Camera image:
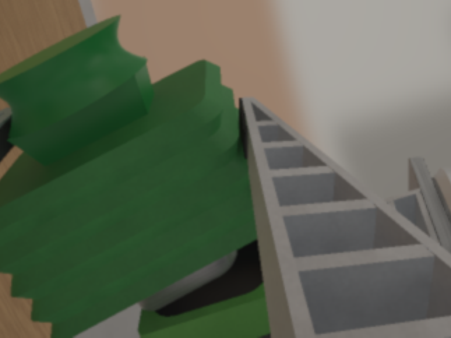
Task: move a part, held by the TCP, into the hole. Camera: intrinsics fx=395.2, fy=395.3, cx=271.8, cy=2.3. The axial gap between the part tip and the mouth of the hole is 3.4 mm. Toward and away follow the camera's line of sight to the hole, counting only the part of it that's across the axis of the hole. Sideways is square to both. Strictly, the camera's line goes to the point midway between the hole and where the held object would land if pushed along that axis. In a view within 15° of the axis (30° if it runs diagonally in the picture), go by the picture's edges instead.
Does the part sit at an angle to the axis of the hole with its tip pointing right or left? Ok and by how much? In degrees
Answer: 14° right
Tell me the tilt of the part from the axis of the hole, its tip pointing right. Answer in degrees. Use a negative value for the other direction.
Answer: 14
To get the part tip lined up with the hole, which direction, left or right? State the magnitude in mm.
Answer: 4.4 mm right
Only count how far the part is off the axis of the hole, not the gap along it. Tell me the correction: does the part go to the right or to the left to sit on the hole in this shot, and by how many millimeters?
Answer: To the right, 4.4 millimeters
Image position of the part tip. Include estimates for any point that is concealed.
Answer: (191, 260)
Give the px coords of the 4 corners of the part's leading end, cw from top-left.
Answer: (151, 255), (233, 211), (238, 266), (140, 318)
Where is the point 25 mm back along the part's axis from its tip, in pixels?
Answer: (143, 187)
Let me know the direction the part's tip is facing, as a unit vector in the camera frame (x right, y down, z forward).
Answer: [0.43, 0.87, 0.24]
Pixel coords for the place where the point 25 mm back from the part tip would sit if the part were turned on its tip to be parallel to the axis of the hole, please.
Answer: (167, 178)
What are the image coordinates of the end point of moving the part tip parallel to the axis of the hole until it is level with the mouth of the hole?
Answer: (194, 270)
